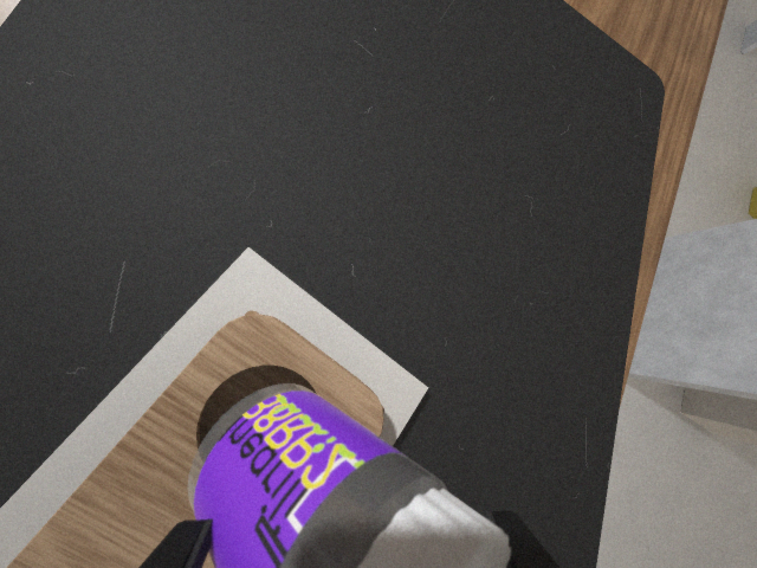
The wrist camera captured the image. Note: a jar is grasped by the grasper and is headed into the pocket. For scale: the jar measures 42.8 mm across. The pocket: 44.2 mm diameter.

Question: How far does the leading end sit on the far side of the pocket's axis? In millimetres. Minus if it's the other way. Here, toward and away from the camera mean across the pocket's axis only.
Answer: 0
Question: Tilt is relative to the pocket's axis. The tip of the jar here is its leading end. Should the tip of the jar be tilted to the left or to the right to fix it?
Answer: The tip should be tilted to the right.
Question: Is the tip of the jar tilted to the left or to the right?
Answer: The tip is tilted to the left.
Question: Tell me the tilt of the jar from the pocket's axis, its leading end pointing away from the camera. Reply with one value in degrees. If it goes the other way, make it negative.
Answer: -8
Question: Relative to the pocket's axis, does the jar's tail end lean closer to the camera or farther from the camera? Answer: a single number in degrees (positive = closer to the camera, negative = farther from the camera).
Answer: -8
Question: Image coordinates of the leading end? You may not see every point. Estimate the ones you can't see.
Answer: [265, 448]
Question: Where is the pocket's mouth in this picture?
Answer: [263, 425]
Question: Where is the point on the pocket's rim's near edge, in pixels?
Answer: [274, 365]
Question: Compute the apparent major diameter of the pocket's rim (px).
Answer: 133 px
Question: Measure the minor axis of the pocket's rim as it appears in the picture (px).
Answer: 115 px
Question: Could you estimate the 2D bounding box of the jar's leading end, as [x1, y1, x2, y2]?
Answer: [194, 387, 317, 515]
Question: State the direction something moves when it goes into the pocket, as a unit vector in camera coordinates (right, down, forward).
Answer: [-0.29, 0.11, 0.95]
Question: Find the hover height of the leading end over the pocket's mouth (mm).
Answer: 20 mm
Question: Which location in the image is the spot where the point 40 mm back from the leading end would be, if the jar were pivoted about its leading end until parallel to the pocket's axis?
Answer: [249, 543]
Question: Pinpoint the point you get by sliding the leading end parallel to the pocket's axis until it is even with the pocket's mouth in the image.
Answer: [269, 426]
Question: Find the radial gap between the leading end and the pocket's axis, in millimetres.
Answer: 2 mm
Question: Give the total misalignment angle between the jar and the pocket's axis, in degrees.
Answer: 31°
